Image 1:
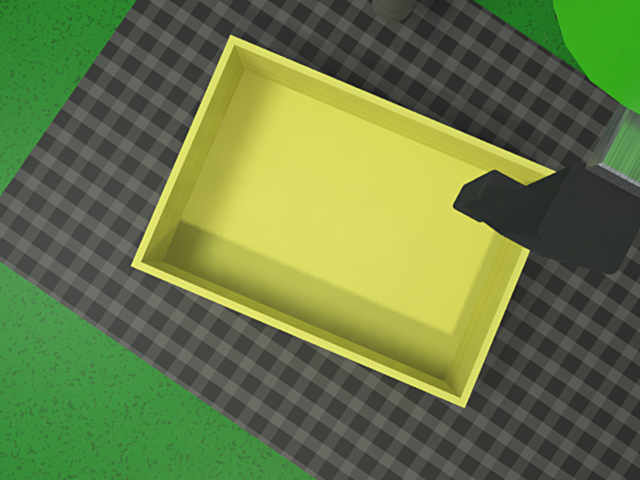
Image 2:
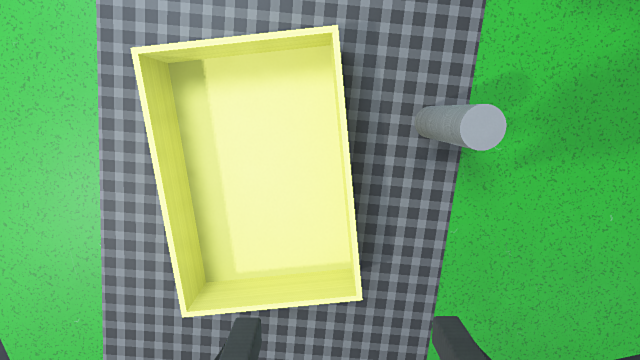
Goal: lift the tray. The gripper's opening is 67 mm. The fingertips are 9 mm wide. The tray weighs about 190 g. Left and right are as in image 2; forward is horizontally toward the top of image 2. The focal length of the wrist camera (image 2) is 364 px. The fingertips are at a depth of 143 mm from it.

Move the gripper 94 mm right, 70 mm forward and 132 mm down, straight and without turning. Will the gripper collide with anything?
No

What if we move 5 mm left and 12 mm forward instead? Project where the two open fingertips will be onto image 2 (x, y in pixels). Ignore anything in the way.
(247, 303) and (420, 302)

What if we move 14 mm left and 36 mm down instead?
(244, 286) and (380, 285)

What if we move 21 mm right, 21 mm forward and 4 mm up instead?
(314, 285) and (494, 284)

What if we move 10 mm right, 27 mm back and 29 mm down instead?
(293, 346) and (431, 345)

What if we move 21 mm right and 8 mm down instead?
(314, 319) and (475, 318)
